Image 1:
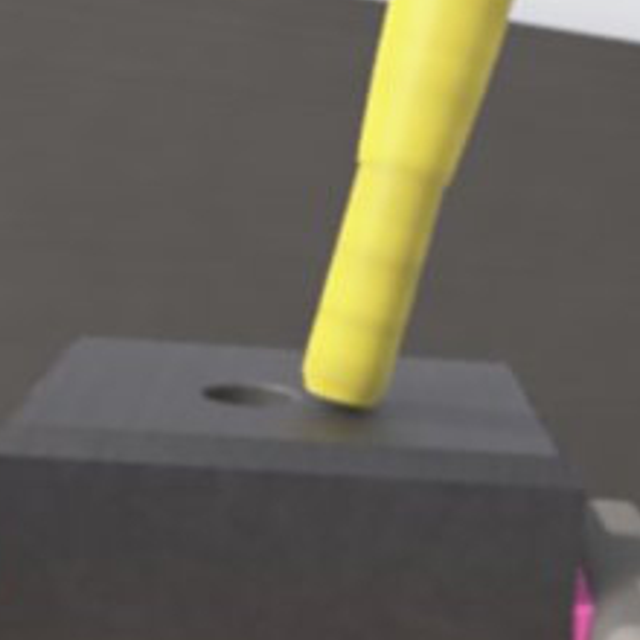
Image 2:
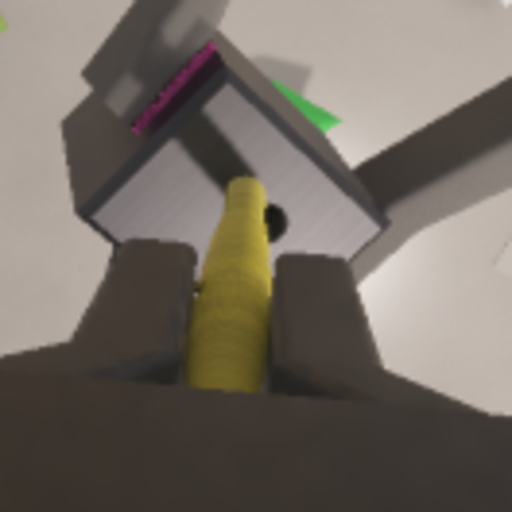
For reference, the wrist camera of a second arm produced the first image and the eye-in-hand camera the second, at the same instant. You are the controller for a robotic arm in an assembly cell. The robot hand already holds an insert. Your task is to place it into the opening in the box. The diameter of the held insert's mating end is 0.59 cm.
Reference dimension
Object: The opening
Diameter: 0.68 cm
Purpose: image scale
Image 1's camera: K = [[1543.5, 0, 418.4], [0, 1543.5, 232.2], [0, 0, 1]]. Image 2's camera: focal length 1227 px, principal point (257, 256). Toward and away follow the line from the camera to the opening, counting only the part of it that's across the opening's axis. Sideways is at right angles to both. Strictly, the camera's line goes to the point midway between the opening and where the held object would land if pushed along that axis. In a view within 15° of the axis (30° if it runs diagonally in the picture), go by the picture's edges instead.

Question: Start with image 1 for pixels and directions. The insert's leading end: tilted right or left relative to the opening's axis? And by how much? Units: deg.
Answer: left, 12°
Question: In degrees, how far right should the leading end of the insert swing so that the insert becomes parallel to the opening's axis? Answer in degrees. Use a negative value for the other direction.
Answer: 12
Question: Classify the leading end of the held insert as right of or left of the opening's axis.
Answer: right
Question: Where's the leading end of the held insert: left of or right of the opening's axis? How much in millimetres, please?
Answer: right, 6.3 mm
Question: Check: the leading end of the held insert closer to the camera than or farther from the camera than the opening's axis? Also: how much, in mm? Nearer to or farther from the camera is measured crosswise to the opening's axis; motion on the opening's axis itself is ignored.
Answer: closer, 1.7 mm
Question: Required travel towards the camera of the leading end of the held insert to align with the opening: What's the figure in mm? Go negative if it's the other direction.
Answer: -1.7
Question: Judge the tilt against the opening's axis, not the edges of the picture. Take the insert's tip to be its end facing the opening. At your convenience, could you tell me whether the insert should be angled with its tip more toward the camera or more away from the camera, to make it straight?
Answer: Away
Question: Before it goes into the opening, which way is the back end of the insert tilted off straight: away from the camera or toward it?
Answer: The back end is tilted 6° away from the camera.
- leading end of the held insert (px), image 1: (340, 396)
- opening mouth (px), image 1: (250, 394)
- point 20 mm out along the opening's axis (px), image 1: (269, 112)
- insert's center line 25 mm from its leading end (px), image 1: (437, 53)
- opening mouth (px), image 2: (265, 224)
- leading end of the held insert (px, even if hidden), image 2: (245, 192)
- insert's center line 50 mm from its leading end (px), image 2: (229, 331)
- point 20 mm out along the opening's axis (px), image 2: (294, 281)
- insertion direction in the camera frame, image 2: [-0.19, -0.42, 0.89]
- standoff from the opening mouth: 0.6 mm
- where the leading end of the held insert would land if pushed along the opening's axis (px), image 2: (244, 190)
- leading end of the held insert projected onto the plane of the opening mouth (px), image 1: (339, 405)
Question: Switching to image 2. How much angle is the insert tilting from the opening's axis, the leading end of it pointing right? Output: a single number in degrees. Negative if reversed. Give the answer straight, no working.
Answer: 10
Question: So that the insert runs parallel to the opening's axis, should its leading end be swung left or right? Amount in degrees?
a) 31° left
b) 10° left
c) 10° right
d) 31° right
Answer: b
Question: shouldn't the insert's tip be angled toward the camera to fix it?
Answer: yes
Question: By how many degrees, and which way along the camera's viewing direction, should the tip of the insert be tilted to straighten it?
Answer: 9° toward the camera
